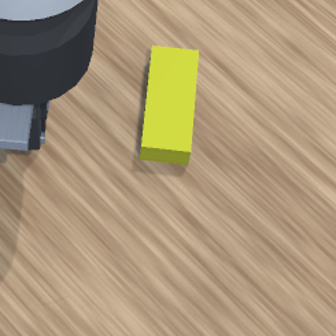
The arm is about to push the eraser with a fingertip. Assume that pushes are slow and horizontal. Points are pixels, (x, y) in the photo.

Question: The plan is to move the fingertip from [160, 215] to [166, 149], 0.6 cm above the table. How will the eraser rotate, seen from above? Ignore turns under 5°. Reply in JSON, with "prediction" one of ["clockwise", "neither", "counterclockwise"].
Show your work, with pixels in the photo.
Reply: In the photo, it goes mostly up.
The center of mass is at [169, 104].
The push's line passes through the center of mass.
Pushing up, through the center of mass, slides it with almost no turn.
Answer: {"prediction": "neither"}
